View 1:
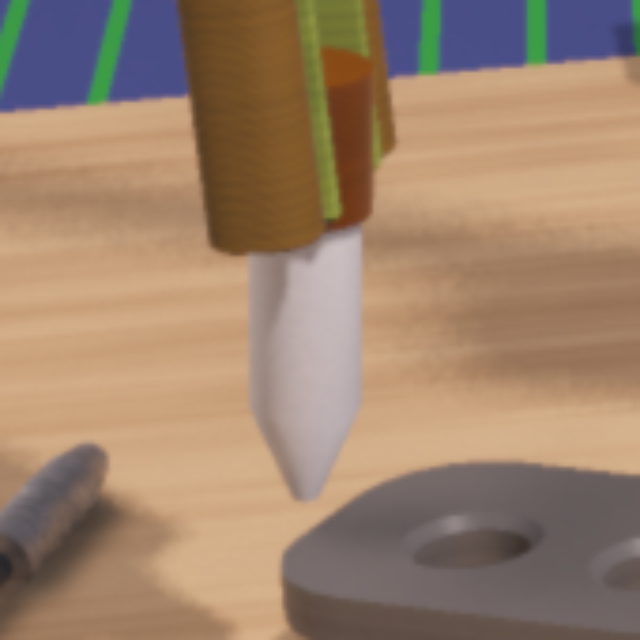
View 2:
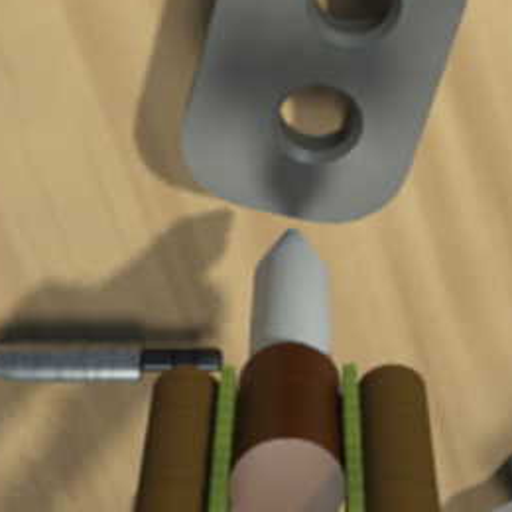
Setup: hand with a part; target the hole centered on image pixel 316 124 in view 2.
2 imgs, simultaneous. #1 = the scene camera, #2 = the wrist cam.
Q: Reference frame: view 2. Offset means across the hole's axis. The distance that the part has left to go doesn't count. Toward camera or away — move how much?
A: 16.9 mm toward the camera.
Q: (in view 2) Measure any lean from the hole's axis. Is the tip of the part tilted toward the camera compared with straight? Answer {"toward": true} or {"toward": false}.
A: {"toward": false}
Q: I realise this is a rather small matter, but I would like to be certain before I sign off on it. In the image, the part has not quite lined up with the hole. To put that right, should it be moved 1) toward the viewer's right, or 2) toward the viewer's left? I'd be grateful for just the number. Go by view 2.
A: 1
